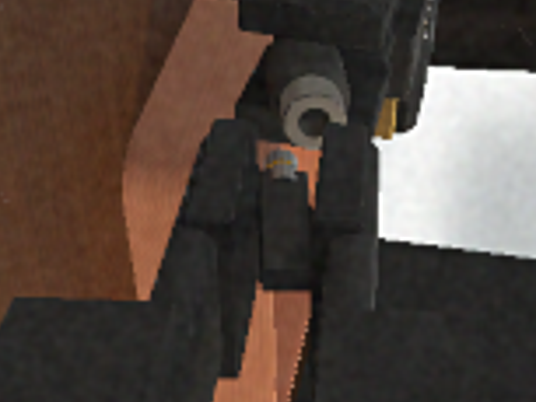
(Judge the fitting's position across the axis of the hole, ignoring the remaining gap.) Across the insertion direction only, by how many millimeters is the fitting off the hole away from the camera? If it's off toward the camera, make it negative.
-2 mm
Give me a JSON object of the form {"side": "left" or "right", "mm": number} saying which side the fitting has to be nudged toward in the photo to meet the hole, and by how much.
{"side": "right", "mm": 6}
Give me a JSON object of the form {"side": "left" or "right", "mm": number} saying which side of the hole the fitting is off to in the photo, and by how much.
{"side": "left", "mm": 6}
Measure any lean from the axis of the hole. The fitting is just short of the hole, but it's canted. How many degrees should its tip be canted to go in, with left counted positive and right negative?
+2°
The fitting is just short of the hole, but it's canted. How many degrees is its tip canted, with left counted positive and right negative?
-2°
